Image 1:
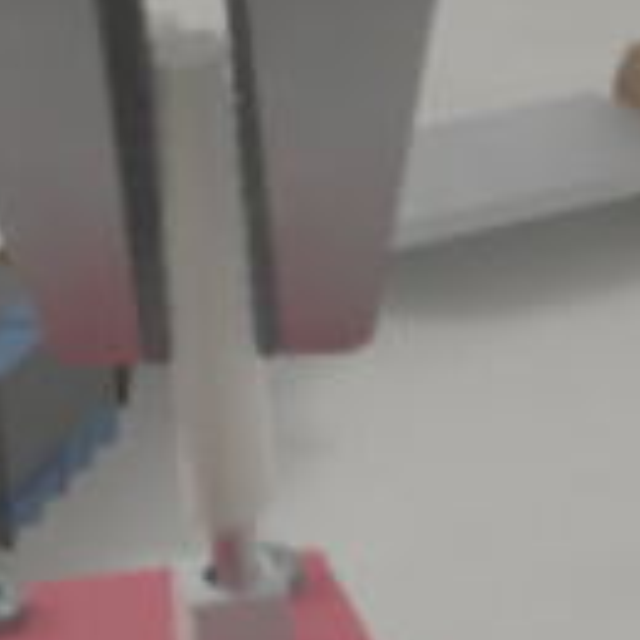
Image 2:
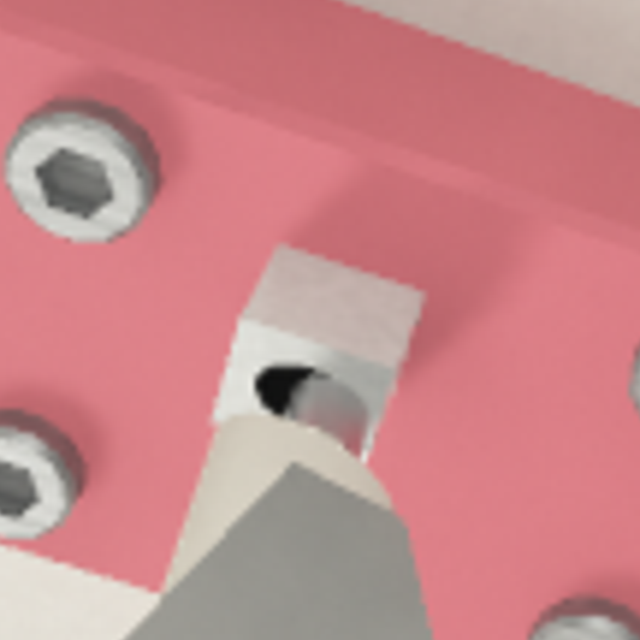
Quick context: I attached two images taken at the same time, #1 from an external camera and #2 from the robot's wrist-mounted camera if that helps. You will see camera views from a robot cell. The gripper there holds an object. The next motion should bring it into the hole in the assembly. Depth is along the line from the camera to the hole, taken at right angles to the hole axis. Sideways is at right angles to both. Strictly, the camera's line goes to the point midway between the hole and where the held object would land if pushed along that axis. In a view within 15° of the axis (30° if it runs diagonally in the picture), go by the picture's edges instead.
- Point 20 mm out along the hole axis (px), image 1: x=213, y=249
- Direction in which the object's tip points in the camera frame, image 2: [0.00, -0.58, 0.81]
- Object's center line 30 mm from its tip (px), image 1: x=192, y=88
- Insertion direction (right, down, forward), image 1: [0.00, 0.92, 0.40]
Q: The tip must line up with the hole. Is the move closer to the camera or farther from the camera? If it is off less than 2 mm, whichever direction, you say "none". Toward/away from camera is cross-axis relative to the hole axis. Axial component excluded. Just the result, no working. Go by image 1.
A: none
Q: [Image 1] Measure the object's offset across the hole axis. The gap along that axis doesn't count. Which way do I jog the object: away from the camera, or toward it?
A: away
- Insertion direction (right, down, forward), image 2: [0.02, -0.53, 0.85]
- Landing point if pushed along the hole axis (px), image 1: x=238, y=583
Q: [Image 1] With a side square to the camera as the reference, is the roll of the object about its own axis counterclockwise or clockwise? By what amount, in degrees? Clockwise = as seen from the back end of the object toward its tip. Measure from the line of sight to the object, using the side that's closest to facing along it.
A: Can't tell exactly from this view: somewhere between 34° clockwise and 2° counterclockwise. I'd look again from closer, or from another side.
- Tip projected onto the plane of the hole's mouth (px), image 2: x=334, y=402
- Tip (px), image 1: x=238, y=579
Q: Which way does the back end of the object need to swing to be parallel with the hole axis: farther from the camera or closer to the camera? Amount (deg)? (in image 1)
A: Farther, 3°
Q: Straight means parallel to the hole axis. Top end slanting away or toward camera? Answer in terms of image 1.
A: toward
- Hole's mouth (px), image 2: x=302, y=396
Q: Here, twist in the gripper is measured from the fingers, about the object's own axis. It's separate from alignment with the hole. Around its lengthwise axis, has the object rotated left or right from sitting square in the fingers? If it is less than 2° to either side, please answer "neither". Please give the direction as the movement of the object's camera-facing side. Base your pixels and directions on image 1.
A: Left
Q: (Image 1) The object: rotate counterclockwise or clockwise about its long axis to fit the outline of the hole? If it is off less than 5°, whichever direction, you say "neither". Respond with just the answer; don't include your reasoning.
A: Counterclockwise
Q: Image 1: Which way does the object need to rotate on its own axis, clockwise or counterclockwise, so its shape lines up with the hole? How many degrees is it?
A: Counterclockwise, 25°
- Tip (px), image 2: x=333, y=405
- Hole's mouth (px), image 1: x=230, y=575
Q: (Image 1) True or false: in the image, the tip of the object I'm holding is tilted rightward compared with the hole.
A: True
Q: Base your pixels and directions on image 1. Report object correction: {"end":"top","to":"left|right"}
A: {"end":"top","to":"right"}
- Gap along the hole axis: 0 mm
